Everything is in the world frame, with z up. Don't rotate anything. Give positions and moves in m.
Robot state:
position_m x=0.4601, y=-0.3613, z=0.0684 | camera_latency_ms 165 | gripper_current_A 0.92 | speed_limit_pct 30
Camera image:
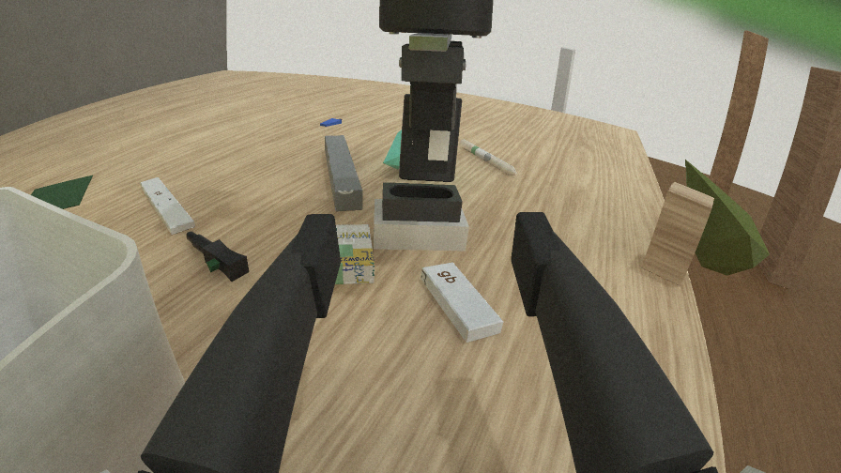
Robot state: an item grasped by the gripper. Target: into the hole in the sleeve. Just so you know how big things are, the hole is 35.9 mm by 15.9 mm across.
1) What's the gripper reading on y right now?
-0.3613 m
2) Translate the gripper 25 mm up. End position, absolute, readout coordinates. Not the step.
x=0.4601, y=-0.3613, z=0.0934
